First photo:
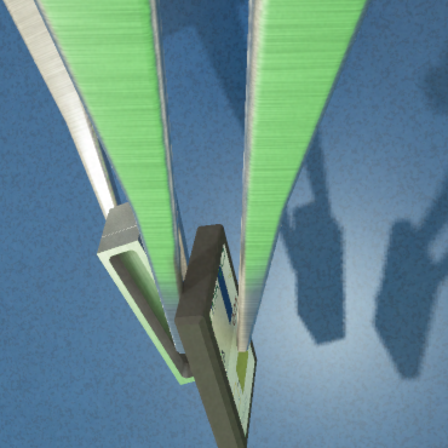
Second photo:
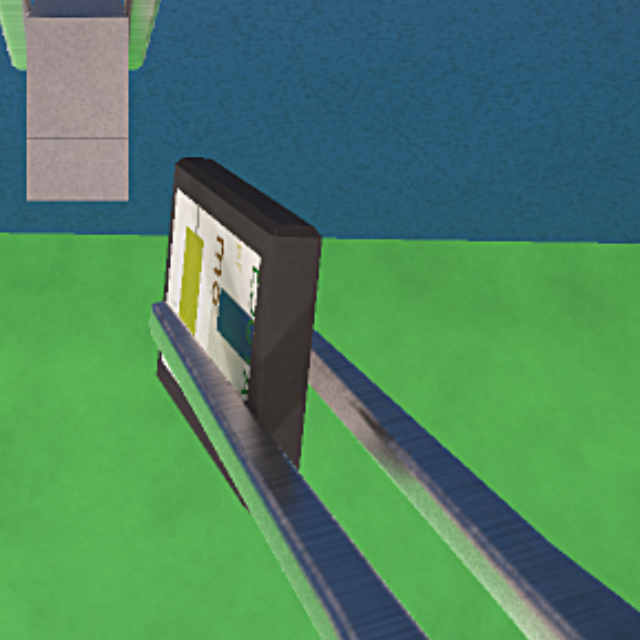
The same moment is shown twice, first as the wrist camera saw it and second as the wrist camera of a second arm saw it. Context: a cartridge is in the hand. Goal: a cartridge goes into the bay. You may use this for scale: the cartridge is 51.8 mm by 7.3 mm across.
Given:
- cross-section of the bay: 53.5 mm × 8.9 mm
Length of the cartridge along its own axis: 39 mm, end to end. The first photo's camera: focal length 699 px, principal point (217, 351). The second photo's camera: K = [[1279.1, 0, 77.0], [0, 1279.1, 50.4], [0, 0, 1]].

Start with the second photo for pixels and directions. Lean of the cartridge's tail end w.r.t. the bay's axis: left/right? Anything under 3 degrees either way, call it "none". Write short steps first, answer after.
Leading end at (240, 187)
20 mm back along its center line: (228, 317)
If it were straight, that would be at (238, 316)
The difference has a component of 10.6 px left
At about 6.64 px/mm, that's 10.6 / 6.64 = 1.6 mm
Its tail end leans asin(1.6 / 20) = 5° that way, so its leading end points right
So: Left
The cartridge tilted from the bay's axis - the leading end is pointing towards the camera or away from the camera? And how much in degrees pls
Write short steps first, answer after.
Leading end at (240, 187)
20 mm back along its center line: (228, 317)
If it were straight, that would be at (238, 316)
The difference has a component of 1.2 px towards the camera
At about 2.11 px/mm, that's 1.2 / 2.11 = 0.6 mm
Its tail end leans asin(0.6 / 20) = 2° that way, so its leading end points away from the camera
So: Away, 2 degrees
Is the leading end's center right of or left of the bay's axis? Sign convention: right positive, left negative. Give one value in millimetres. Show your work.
Leading end at (240, 187), bay at (77, 158)
Gap along the axis ≈ 3.7 mm
Pushed straight in, it lands at (240, 162)
Its miss has a component of 163.4 px right
Scale that way ≈ 6.63 px/mm
Offset = 163.4 / 6.63 = 24.6 mm
So: 24.6
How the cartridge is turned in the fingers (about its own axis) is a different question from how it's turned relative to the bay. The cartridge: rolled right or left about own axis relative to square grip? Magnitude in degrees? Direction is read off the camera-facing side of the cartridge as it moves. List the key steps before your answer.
Across its leading end, its midline runs from (224, 186) to (256, 187)
Square in the fingers, that would run from (225, 187) to (254, 187)
So it's rolled about 12° left
So: Left, 12 degrees
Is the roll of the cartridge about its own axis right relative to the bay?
Yes
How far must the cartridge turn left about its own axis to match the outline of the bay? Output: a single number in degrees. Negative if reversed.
10
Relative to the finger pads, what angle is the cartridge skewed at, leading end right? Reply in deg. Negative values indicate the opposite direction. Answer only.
8
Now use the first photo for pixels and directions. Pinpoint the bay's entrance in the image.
(161, 319)
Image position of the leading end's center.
(229, 296)
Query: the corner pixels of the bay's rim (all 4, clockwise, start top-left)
(106, 257), (134, 248), (208, 372), (183, 379)
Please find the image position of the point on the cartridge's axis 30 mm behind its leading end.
(217, 370)
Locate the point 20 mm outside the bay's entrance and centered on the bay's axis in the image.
(154, 365)
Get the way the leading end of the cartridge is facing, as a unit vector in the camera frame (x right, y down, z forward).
[0.12, -0.69, 0.71]
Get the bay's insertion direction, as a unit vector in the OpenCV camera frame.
[0.04, -0.69, 0.72]
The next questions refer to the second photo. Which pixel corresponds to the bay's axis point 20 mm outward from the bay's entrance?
(77, 285)
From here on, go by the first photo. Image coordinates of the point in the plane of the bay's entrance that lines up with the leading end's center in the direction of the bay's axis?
(230, 288)
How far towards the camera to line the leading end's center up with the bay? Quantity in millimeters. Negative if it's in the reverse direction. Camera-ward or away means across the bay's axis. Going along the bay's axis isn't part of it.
-14.7
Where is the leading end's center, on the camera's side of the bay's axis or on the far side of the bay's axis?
Camera's side
